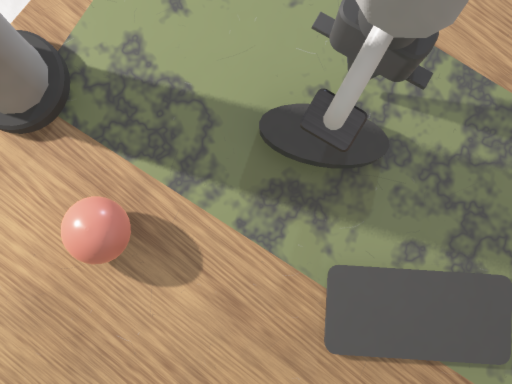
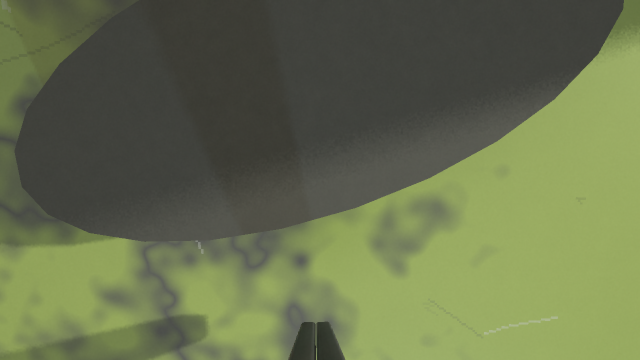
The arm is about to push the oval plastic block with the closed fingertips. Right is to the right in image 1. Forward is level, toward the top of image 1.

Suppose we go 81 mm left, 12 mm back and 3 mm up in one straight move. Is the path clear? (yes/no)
yes
